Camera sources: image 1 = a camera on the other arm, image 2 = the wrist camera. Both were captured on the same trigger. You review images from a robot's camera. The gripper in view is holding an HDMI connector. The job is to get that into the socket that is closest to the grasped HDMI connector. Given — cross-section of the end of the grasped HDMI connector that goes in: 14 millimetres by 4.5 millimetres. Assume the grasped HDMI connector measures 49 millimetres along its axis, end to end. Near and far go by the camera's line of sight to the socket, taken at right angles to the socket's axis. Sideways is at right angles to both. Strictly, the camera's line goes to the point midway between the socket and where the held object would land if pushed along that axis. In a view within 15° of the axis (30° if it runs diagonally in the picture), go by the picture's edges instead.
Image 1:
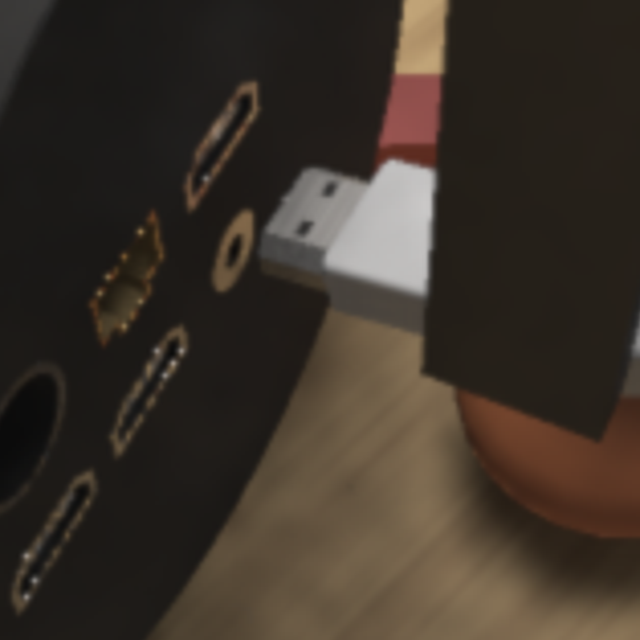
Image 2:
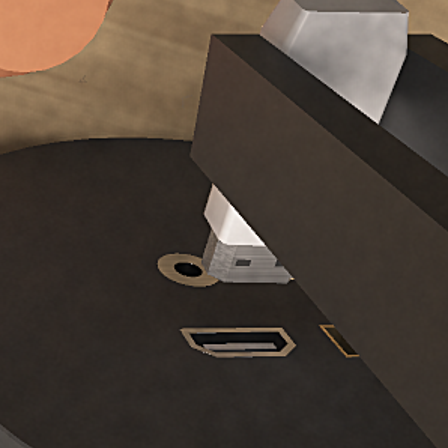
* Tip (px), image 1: [286, 213]
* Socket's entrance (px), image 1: [222, 139]
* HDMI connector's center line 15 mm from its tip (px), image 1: [408, 246]
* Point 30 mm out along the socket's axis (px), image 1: [473, 229]
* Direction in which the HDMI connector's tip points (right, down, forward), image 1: [-0.89, -0.26, 0.37]
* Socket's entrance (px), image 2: [240, 342]
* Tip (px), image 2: [249, 273]
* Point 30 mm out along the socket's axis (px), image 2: [276, 172]
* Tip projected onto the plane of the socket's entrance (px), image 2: [240, 320]
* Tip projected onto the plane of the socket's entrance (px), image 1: [215, 187]
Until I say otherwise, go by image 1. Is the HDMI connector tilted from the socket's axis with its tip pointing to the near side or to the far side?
Far side
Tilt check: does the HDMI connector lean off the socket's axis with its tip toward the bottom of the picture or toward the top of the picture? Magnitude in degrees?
Down, 5°
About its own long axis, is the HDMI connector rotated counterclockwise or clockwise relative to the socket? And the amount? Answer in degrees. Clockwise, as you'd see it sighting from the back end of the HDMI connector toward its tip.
Clockwise, 1°
